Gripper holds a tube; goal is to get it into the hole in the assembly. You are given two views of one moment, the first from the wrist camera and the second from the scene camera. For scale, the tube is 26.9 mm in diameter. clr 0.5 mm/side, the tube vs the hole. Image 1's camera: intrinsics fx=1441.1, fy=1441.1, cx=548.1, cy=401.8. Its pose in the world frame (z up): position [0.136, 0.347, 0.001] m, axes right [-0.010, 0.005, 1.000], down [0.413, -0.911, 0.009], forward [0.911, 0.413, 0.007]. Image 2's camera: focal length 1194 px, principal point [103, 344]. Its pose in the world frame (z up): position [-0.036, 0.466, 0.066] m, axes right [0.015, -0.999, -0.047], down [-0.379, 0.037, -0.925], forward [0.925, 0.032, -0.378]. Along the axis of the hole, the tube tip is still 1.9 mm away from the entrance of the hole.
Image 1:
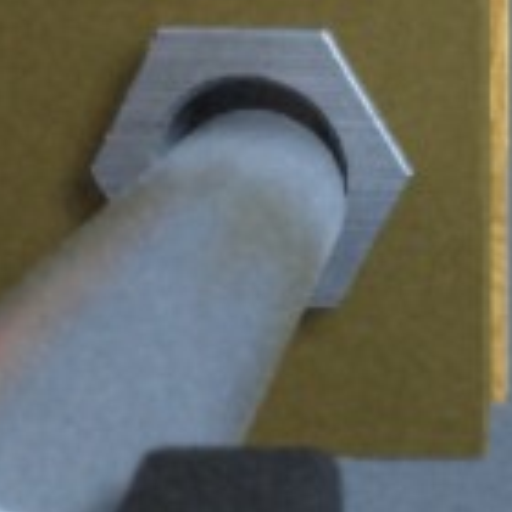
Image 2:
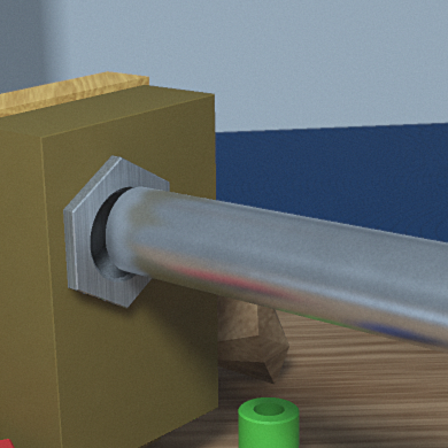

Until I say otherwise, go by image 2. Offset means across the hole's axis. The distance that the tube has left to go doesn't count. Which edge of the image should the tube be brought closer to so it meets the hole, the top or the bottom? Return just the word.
bottom
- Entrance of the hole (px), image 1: [249, 174]
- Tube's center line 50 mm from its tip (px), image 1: [187, 290]
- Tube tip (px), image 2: [136, 229]
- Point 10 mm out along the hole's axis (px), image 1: [236, 188]
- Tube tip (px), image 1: [256, 198]
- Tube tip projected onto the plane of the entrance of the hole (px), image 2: [131, 228]
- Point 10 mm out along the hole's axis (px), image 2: [147, 240]

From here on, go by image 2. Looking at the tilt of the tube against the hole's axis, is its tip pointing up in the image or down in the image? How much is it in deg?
Down, 1°
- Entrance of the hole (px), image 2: [124, 234]
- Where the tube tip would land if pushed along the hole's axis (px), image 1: [259, 195]

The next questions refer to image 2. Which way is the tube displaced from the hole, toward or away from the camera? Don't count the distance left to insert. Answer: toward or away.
away
